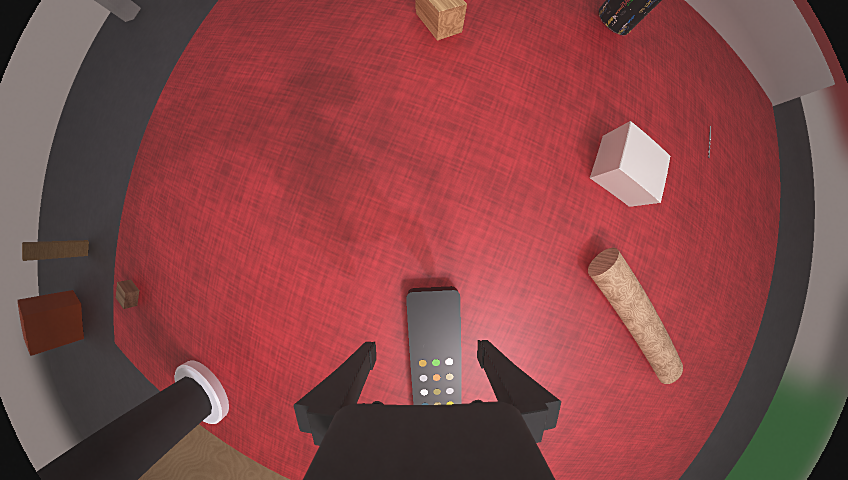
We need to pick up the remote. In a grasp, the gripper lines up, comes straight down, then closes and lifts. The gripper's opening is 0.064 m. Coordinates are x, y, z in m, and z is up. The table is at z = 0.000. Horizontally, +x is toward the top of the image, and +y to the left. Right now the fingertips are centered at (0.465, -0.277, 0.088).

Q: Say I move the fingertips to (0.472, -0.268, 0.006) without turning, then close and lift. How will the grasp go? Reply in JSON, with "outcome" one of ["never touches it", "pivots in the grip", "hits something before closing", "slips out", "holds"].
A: {"outcome": "hits something before closing"}
